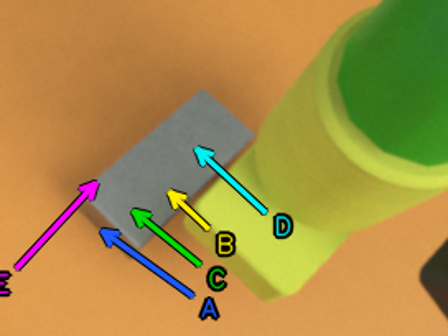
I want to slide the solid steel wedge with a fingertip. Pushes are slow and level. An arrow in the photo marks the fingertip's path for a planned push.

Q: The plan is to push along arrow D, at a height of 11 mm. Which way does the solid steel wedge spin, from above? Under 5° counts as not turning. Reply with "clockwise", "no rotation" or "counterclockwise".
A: counterclockwise
